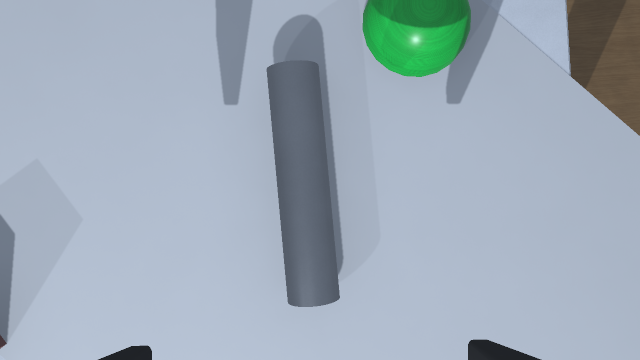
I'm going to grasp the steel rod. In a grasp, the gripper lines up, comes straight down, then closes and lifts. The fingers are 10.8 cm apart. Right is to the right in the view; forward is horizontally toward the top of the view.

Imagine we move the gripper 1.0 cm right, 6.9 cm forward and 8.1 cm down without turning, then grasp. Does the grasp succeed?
Yes

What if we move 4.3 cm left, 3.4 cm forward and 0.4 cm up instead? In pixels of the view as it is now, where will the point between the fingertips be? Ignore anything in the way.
(180, 262)
